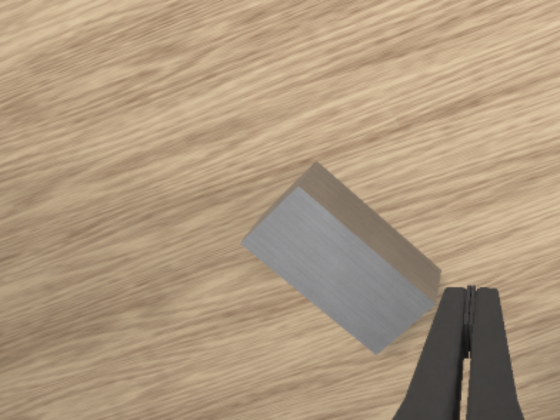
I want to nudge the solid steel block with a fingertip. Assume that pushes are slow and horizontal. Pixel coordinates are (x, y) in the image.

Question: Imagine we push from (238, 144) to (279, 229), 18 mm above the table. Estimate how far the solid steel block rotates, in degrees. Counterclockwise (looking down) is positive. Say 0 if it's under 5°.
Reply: 9
